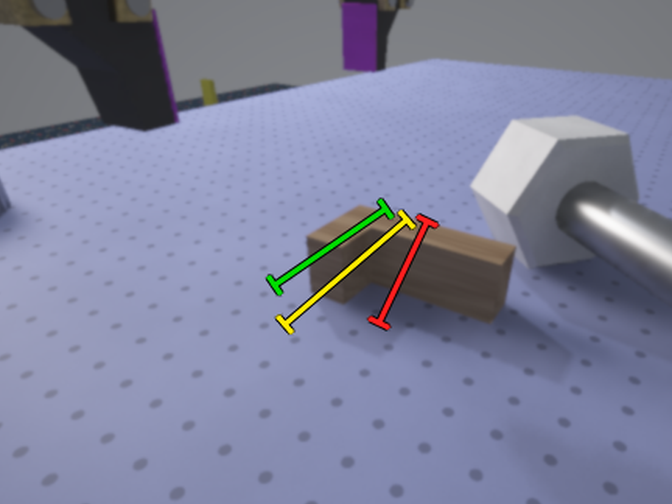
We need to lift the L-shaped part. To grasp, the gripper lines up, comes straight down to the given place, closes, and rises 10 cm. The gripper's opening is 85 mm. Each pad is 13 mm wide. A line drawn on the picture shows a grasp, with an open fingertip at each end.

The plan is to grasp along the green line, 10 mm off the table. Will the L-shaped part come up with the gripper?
No
